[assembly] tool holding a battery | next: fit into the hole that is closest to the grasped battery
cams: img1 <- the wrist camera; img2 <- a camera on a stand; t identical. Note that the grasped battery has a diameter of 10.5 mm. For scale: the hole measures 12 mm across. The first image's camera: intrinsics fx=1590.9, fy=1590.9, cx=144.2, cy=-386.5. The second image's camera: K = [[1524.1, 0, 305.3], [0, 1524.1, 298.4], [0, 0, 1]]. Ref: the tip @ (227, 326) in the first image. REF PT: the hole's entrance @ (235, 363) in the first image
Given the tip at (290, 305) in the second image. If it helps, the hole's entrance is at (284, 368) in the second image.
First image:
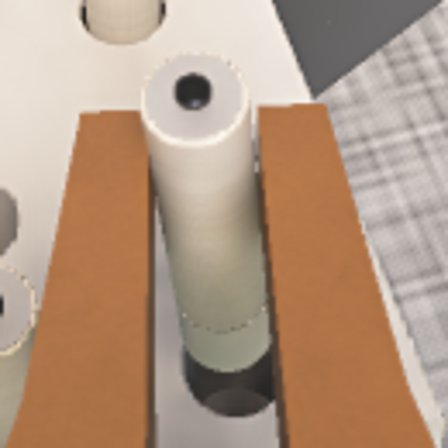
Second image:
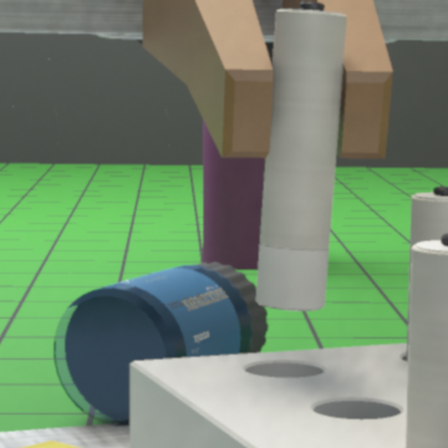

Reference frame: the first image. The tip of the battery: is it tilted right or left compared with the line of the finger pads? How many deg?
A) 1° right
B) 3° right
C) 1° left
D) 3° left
B
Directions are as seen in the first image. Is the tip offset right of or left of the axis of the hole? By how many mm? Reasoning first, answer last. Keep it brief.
Tip at (227, 326), hole at (235, 363)
Gap along the axis ≈ 9.6 mm
Pushed straight in, it lands at (229, 369)
Its miss has a component of 6.5 px left
Scale that way ≈ 8.64 px/mm
Offset = 6.5 / 8.64 = 0.8 mm
Answer: Left, 0.8 mm
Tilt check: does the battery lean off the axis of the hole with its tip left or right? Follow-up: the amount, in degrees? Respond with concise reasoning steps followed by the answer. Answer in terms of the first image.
Tip at (227, 326)
30 mm back along its center line: (205, 177)
If it were straight, that would be at (222, 174)
The difference has a component of 17.2 px left
At about 9.97 px/mm, that's 17.2 / 9.97 = 1.7 mm
Its top leans asin(1.7 / 30) = 3° that way, so its tip points right
Answer: Right, 3°
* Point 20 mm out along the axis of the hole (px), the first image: (232, 271)
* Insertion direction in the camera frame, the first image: [0.05, 0.79, 0.62]
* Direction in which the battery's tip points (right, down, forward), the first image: [0.11, 0.78, 0.62]
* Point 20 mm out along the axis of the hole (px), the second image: (286, 238)
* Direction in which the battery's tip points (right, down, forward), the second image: [-0.07, 0.99, 0.15]
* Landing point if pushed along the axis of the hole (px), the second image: (289, 367)
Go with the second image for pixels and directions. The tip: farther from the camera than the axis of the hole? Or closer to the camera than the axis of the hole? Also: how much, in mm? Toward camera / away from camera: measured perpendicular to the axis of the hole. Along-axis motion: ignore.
Farther, 0.8 mm
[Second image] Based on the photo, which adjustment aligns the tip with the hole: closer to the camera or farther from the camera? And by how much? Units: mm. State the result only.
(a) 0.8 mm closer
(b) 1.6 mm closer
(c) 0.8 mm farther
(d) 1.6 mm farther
a
